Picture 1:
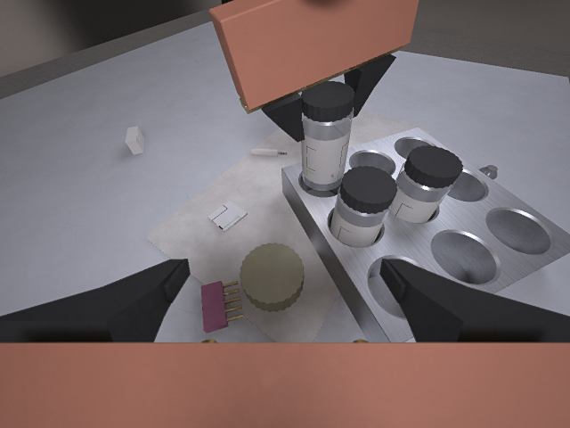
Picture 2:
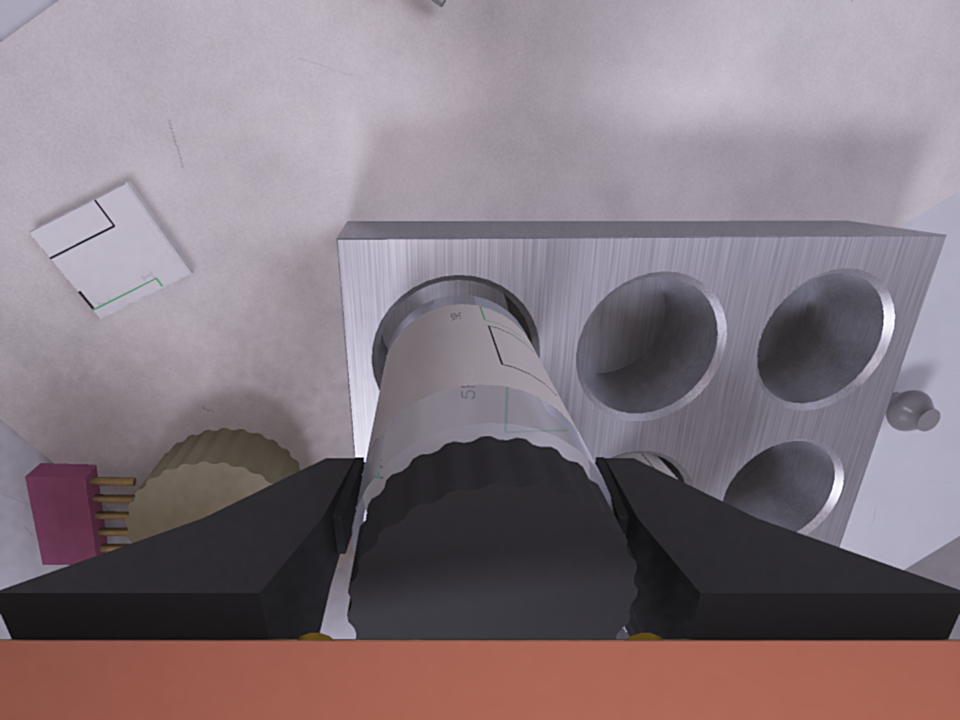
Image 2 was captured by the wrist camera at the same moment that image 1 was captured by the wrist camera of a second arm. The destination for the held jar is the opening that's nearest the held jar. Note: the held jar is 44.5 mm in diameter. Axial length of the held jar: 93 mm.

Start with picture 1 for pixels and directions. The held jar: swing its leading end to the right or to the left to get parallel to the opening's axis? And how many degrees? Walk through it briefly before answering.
Leading end at (322,177)
50 mm back along its center line: (324,138)
If it were straight, that would be at (327,137)
The difference has a component of 2.7 px to the left
At about 1.07 px/mm, that's 2.7 / 1.07 = 2.5 mm
Its back end leans asin(2.5 / 50) = 3° that way, so its leading end points to the right
Answer: 3° left
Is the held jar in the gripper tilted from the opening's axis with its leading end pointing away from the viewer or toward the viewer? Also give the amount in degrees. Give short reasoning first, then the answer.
If it were straight, the held jar would be seen about 48° from end-on
It's seen about 45° from end-on
Its back end leans 48 - 45 = 3° toward the viewer, so its leading end points away from the viewer
Answer: 3° away
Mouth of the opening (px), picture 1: (322,179)
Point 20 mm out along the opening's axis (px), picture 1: (324,165)
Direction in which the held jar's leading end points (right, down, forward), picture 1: [0.09, 0.59, 0.80]
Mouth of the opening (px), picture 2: (457,358)
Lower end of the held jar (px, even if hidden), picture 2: (459,363)
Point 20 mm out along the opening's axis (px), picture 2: (466,384)
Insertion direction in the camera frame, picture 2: [-0.16, -0.36, 0.92]
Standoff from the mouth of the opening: 4.0 mm
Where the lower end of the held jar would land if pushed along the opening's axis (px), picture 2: (457,358)
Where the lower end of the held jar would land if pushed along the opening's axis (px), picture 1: (322,179)
